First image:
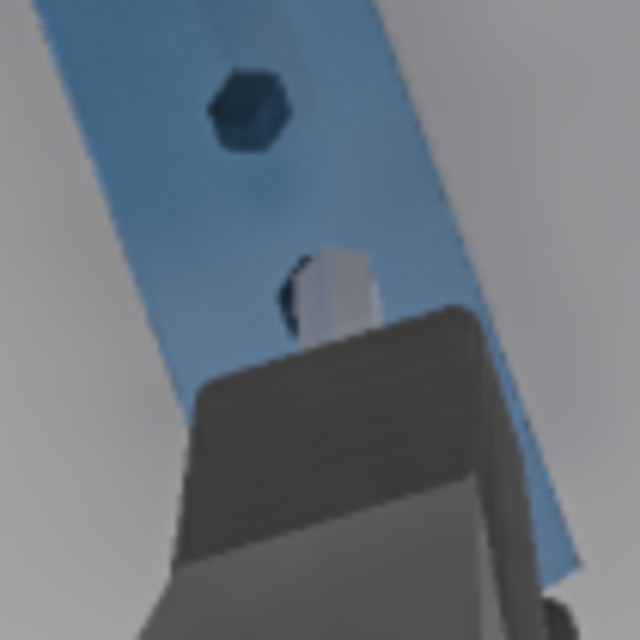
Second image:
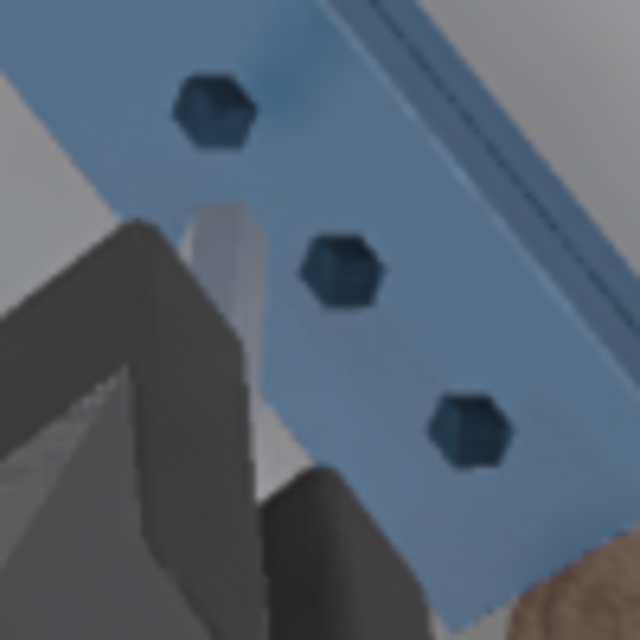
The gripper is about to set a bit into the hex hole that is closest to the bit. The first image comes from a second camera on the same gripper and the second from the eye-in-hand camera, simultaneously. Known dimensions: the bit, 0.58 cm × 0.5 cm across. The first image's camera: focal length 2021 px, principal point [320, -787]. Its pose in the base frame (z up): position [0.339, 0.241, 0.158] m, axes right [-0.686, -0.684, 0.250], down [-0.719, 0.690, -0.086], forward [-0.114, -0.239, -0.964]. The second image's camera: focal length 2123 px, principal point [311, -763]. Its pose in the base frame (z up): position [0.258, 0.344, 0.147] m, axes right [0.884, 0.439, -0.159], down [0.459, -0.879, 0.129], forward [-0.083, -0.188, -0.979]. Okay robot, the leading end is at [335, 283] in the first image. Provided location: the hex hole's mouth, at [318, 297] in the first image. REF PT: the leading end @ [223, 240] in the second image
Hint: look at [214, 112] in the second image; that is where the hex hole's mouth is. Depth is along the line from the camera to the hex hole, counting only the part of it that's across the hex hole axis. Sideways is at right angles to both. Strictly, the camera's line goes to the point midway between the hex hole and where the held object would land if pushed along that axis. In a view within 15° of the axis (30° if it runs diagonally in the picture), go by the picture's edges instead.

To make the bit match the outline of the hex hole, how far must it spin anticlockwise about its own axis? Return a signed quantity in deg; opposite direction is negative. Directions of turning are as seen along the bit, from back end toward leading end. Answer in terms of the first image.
3
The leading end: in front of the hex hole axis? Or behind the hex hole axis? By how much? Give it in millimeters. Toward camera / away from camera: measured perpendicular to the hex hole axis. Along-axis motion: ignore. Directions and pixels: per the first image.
in front, 4.3 mm
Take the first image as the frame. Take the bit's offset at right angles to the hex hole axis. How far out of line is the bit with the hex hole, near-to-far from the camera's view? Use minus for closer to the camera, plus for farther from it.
-4.3 mm
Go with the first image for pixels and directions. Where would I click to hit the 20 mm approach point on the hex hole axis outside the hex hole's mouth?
[400, 438]
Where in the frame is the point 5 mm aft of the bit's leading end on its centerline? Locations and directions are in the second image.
[220, 276]
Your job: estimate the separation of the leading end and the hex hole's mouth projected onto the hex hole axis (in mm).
8.4 mm
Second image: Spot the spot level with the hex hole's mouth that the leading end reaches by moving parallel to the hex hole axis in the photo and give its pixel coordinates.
[248, 168]
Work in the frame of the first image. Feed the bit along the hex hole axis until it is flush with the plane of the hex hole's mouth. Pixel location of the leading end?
[305, 233]
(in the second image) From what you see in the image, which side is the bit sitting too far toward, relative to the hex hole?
The right
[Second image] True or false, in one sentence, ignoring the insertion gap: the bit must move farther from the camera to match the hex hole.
False, it must not move farther from the camera.
